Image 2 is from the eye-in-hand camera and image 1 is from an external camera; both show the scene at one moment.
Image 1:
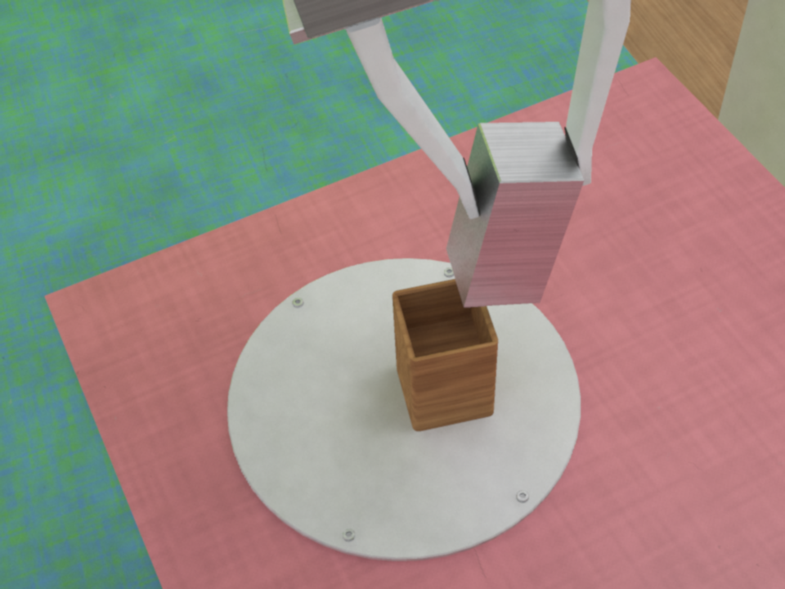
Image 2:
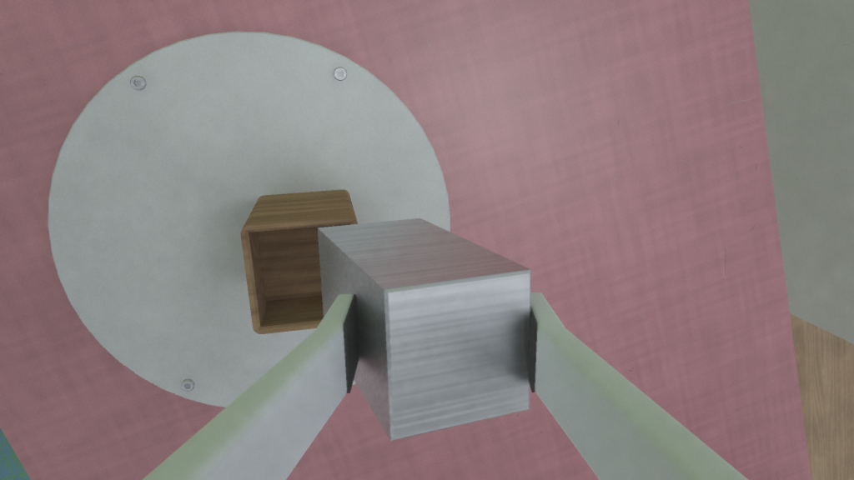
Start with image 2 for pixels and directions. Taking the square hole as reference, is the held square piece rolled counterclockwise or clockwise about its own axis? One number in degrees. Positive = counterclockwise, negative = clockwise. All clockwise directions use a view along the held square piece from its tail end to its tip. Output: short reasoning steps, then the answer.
Across its tip, its midline runs from (322, 279) to (419, 267)
Matched to the square hole, that would run from (322, 281) to (419, 266)
So it's rolled about 2° clockwise
So: -2

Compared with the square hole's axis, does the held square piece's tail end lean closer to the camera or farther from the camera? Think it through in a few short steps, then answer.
Tip at (372, 273)
50 mm back along its center line: (423, 319)
If it were straight, that would be at (388, 330)
The difference has a component of 5.2 px closer to the camera
At about 3.55 px/mm, that's 5.2 / 3.55 = 1.5 mm
Its tail end leans asin(1.5 / 50) = 2° that way, so its tip points farther from the camera
So: Closer

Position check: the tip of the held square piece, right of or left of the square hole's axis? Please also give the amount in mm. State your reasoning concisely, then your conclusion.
Tip at (372, 273), square hole at (305, 276)
Gap along the axis ≈ 17.5 mm
Pushed straight in, it lands at (368, 259)
Its miss has a component of 64.5 px right
Scale that way ≈ 2.78 px/mm
Offset = 64.5 / 2.78 = 23.2 mm
So: 23.2 mm right

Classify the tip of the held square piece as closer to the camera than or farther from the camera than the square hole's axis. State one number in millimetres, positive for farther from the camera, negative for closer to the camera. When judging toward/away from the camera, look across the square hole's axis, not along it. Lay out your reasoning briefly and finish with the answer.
Image 2: tip at (372, 273), square hole at (305, 276)
Image 1: tip at (492, 276), square hole at (444, 317)
Let g be the gap along the axis, d the offset away from image 2's camera, and s the offset to the right in image 2
s ≈ 23.2 mm
In image 2 it looks -2.2 mm out along the axis: 0.3 g + 0.94 d - 0.16 s = -2.2
In image 1 it looks 18.2 mm out along the axis: 0.59 g - 0.78 d + 0.21 s = 18.2
Solving: g = 17.4 mm, d = -3.9 mm
So: -3.9
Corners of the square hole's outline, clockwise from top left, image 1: (397, 294), (472, 279), (492, 340), (415, 356)
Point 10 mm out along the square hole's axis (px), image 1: (444, 303)
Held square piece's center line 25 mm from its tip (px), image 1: (503, 237)
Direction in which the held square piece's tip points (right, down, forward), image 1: [-0.14, 0.66, 0.74]
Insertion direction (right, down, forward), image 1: [0.04, 0.61, 0.79]
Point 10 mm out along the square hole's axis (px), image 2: (304, 285)
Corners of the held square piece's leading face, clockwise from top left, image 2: (319, 229), (417, 219), (420, 313), (325, 328)
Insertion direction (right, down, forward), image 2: [-0.18, -0.24, 0.95]
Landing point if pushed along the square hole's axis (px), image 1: (490, 300)
